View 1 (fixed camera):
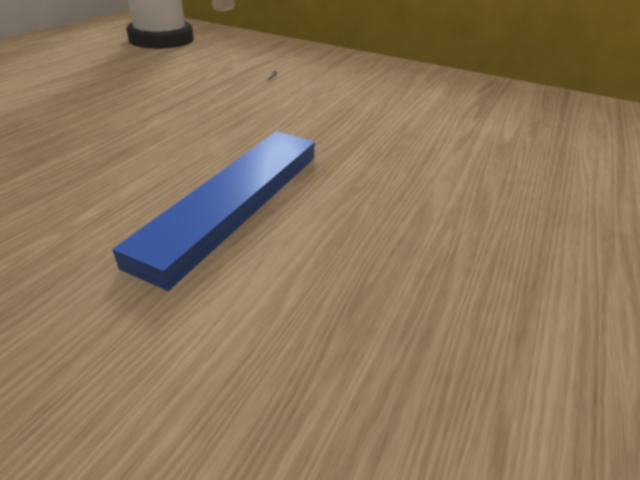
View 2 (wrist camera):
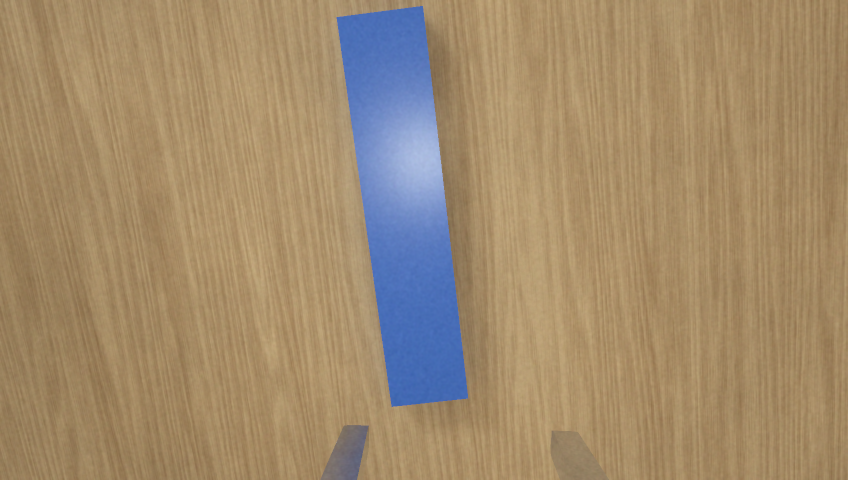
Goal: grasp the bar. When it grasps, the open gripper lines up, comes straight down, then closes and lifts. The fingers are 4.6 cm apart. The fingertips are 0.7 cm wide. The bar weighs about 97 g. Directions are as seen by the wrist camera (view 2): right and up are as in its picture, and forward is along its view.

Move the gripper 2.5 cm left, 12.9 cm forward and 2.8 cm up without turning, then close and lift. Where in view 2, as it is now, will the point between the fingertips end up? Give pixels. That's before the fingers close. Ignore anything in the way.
[391, 285]

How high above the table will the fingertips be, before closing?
0.7 cm

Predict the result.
A finger hits the bar on the way in.

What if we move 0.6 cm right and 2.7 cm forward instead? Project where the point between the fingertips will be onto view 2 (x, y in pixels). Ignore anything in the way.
[474, 406]

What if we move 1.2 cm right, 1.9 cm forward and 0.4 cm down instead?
[498, 430]
